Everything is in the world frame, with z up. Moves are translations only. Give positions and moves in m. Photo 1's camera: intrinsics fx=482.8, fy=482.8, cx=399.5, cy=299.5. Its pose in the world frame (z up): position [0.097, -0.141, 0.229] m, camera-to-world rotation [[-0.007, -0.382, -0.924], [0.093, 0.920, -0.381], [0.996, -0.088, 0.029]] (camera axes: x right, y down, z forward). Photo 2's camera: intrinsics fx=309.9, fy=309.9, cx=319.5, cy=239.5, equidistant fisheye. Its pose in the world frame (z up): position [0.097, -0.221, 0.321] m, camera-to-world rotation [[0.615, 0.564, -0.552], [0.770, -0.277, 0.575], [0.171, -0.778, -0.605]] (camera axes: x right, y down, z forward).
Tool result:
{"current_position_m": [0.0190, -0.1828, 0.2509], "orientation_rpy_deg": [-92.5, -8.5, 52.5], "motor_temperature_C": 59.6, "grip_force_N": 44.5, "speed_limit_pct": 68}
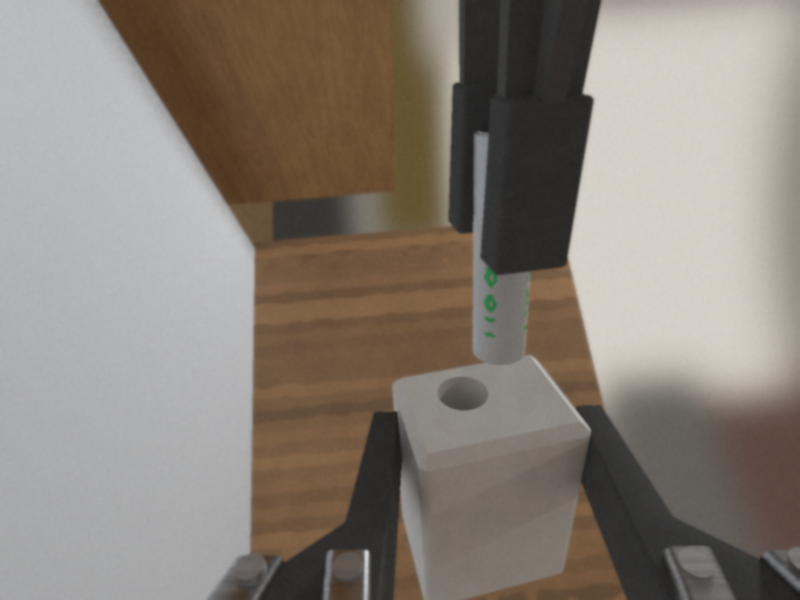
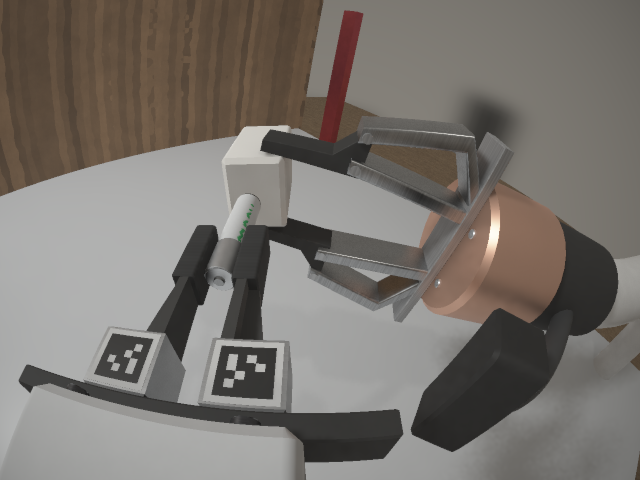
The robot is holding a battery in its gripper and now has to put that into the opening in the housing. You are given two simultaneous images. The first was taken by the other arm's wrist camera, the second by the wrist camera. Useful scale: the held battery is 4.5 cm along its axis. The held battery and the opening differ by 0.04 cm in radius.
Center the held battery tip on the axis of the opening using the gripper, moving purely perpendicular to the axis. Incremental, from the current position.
[-0.0009, -0.0013, -0.0071]
